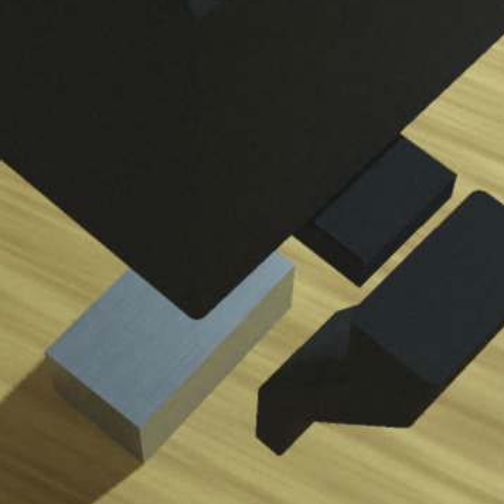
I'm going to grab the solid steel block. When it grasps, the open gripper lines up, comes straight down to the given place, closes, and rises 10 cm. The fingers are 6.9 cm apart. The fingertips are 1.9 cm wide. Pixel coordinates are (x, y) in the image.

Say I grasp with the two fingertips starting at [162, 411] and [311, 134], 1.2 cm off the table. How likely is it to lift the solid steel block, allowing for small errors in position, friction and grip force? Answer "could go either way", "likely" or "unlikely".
unlikely
